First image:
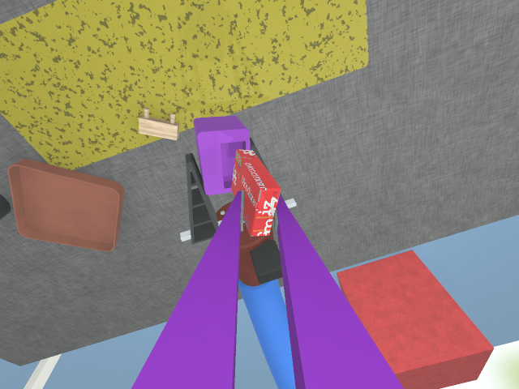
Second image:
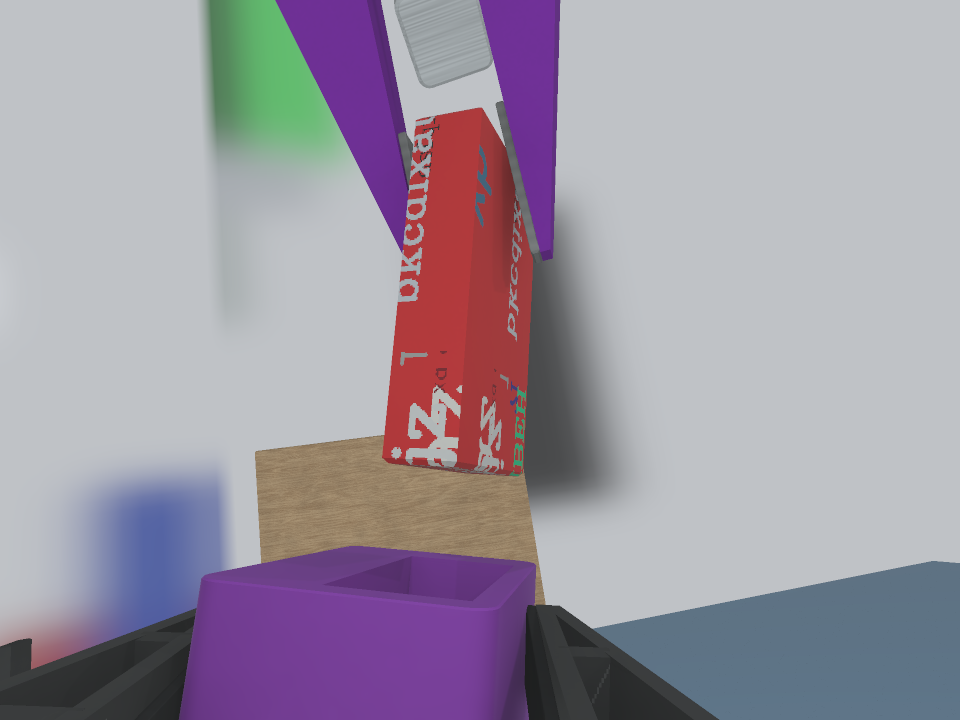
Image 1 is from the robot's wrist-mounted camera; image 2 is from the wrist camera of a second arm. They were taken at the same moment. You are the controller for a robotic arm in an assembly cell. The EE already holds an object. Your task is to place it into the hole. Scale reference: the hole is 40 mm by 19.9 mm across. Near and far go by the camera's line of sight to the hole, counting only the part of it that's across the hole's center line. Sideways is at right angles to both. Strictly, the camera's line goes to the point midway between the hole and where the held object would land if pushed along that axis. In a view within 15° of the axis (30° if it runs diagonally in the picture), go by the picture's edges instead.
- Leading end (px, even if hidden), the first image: [241, 169]
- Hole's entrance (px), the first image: [234, 165]
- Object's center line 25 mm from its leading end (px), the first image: [249, 185]
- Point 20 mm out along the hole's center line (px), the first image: [240, 176]
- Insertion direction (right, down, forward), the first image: [-0.31, -0.51, 0.80]
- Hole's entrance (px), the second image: [435, 573]
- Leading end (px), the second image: [460, 470]
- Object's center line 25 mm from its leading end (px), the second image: [470, 328]
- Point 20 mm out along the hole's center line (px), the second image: [445, 445]
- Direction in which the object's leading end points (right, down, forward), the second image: [-0.07, 0.97, -0.22]
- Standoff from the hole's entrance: 16 mm
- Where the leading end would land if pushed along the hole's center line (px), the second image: [453, 572]
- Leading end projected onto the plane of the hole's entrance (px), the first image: [236, 161]
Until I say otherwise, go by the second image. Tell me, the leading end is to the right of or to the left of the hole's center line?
Right
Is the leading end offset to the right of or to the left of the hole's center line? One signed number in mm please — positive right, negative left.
+3
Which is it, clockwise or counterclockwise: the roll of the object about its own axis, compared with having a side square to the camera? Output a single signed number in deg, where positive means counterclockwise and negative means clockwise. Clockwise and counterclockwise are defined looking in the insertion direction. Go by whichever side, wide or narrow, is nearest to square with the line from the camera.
-22.8
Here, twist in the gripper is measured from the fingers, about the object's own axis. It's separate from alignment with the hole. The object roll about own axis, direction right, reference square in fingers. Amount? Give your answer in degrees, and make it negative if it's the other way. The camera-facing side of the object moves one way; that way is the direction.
-8.7
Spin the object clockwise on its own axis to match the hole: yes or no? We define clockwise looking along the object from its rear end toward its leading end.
No
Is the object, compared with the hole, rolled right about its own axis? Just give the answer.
No
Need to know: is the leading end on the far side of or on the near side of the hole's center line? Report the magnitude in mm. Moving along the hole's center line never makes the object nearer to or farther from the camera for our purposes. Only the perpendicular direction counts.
3 mm to the far side
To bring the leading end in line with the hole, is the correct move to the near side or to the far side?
Near side
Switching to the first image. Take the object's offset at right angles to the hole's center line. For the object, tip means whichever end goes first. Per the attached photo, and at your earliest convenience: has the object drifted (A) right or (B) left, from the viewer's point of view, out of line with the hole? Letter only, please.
A
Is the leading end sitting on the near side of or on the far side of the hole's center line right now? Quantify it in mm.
3 mm to the near side
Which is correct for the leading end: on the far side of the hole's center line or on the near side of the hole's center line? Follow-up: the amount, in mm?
3 mm to the near side
